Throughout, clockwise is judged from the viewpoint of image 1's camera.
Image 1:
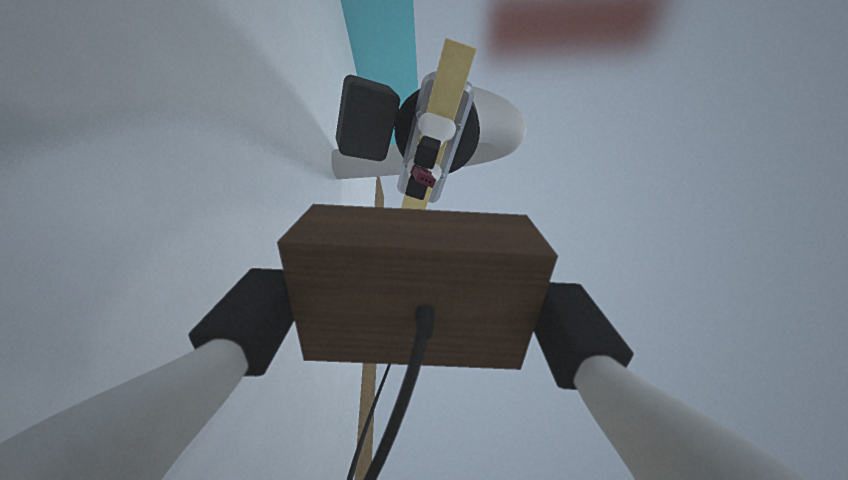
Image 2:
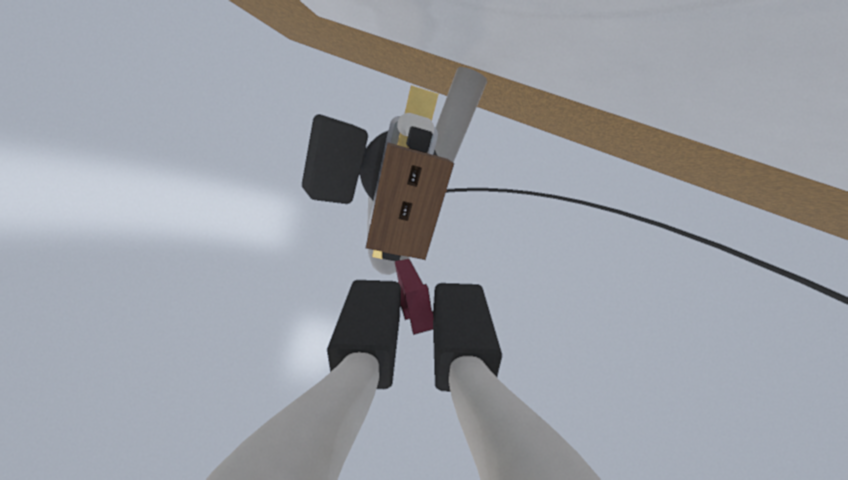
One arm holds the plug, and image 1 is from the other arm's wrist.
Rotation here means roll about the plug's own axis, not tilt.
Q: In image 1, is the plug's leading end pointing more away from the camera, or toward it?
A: toward

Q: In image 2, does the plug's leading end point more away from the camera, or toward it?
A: away

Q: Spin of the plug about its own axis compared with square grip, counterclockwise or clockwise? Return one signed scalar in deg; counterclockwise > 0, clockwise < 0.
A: -11
